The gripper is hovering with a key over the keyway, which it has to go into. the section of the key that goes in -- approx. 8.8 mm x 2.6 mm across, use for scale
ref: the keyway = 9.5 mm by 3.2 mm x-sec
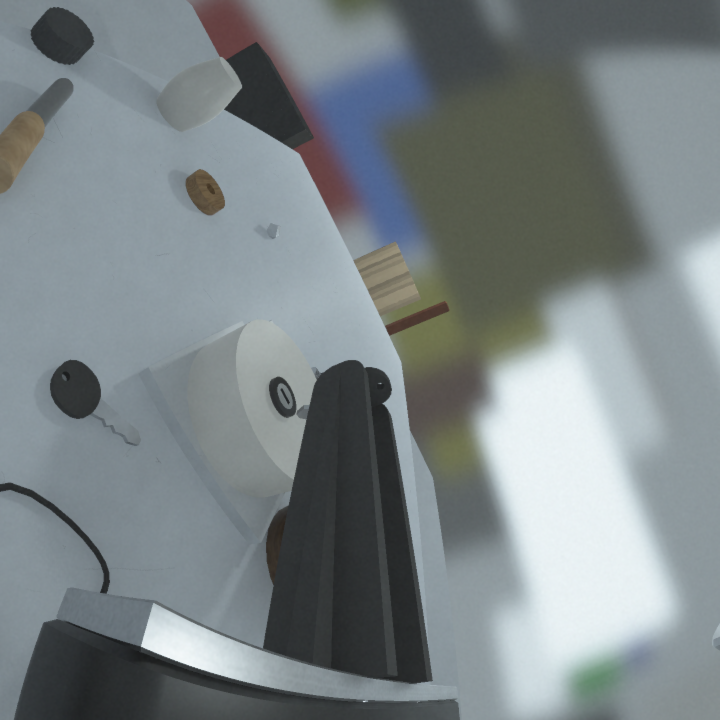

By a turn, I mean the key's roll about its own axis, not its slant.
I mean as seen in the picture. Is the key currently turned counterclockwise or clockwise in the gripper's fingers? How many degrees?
Counterclockwise, 8 degrees
